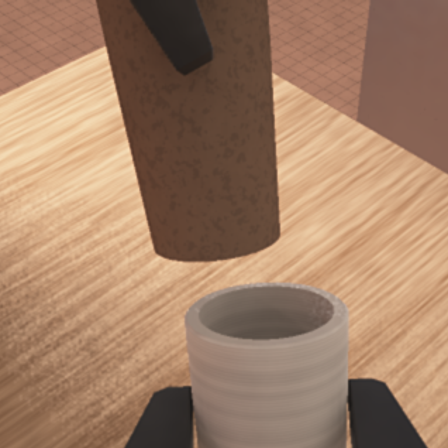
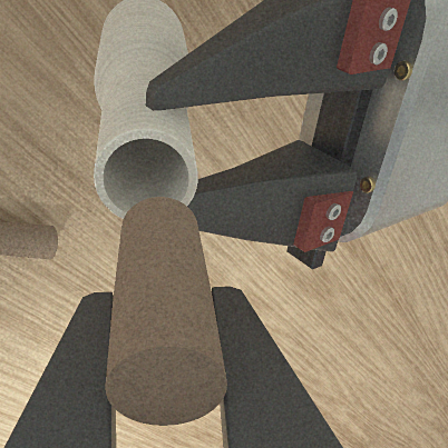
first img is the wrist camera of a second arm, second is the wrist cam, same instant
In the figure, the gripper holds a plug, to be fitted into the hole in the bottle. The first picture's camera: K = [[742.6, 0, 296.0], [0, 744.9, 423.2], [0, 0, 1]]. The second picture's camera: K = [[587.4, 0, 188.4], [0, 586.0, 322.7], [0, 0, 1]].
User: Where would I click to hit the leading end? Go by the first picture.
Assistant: (217, 240)
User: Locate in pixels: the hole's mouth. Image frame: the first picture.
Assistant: (266, 310)
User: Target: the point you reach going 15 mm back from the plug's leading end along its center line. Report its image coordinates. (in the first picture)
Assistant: (199, 118)
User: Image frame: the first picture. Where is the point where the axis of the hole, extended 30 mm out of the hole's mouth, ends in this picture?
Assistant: (255, 81)
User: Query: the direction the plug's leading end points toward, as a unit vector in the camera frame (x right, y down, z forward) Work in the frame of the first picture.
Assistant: [0.08, 0.85, 0.52]
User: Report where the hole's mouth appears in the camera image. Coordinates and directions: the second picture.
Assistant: (146, 179)
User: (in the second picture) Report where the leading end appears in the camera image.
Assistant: (159, 229)
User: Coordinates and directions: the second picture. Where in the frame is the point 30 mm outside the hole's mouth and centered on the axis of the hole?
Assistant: (147, 252)
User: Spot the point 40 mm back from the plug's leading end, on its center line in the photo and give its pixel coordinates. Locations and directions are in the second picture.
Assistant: (165, 365)
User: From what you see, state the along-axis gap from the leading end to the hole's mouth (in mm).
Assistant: 11.5 mm
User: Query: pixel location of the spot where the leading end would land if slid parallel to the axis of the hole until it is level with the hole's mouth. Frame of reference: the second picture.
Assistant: (158, 204)
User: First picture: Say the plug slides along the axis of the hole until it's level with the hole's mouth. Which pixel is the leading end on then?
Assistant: (223, 321)
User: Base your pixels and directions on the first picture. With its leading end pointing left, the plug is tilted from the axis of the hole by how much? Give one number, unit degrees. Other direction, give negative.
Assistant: -3.6
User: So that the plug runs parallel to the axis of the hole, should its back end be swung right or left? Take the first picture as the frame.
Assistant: Right
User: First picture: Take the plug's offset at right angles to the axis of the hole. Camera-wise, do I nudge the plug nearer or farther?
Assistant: farther
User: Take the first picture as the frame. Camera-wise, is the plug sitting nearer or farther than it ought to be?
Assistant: nearer
